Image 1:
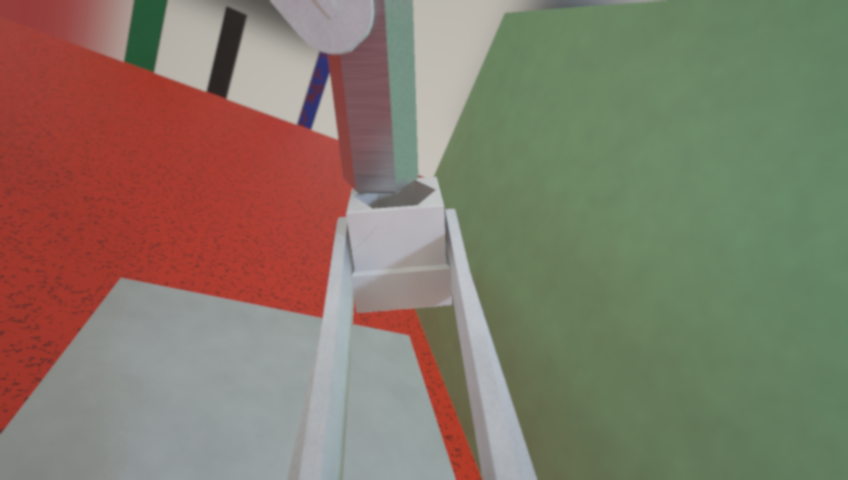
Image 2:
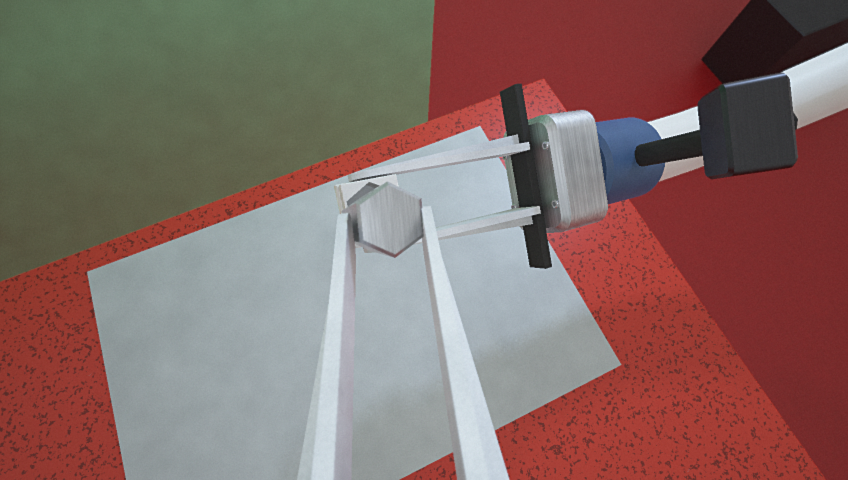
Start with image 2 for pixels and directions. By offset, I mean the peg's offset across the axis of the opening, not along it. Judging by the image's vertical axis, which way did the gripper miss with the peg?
Down
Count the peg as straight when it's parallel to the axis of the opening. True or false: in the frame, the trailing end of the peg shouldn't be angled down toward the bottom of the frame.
False
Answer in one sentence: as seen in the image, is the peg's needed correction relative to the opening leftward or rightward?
Its needed correction is rightward.
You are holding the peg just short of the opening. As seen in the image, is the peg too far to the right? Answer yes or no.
No
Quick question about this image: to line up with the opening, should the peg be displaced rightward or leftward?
It should be displaced rightward.
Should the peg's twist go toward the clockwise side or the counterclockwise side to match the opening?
counterclockwise
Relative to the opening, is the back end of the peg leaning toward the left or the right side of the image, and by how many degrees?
Toward the right side, 2 degrees
